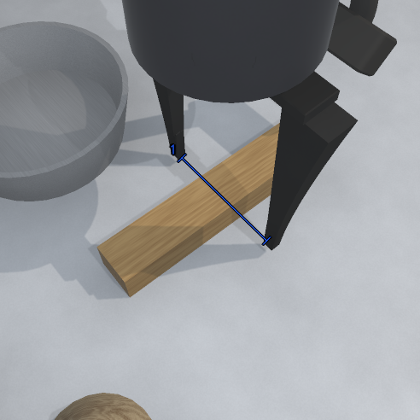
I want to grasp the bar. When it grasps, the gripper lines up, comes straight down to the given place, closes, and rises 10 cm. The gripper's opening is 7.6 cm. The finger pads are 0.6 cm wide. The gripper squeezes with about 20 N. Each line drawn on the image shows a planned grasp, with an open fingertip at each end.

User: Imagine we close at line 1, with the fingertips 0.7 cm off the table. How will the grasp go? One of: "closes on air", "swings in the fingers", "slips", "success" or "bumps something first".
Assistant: success
